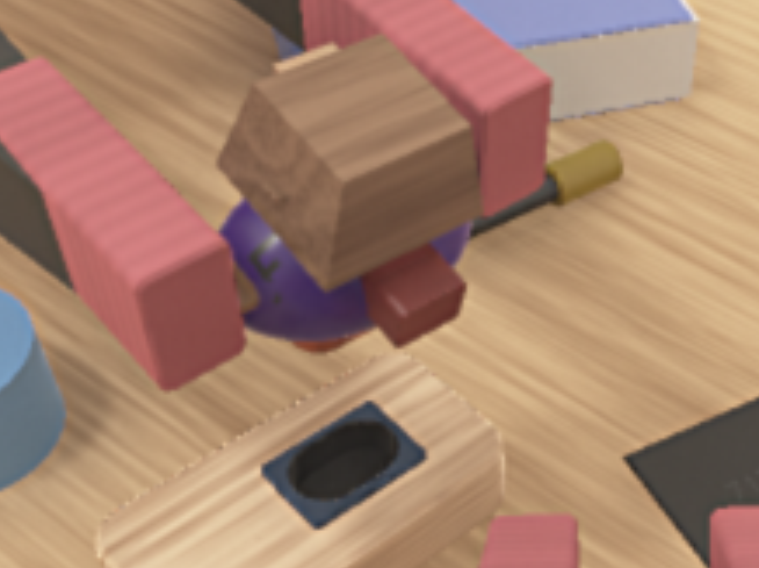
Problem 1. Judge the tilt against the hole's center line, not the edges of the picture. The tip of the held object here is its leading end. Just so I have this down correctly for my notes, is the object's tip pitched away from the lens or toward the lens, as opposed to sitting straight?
Away

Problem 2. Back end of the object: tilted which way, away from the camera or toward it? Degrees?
Toward the camera, 10°

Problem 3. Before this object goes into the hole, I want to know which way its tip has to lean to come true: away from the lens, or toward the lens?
Toward the lens

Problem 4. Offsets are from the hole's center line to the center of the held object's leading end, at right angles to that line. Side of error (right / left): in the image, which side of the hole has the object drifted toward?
Right

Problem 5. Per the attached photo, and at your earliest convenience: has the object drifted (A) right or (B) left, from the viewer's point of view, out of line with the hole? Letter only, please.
A

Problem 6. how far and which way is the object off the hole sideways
1.8 mm right

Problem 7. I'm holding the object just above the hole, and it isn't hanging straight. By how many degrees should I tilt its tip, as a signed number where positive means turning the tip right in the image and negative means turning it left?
10°

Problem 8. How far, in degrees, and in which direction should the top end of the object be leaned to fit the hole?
10° to the left

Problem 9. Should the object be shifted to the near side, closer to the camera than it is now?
No

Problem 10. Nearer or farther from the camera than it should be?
nearer

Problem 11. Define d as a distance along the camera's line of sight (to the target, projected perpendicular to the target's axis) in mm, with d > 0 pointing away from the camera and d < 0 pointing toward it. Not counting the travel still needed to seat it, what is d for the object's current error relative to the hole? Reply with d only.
-2.1
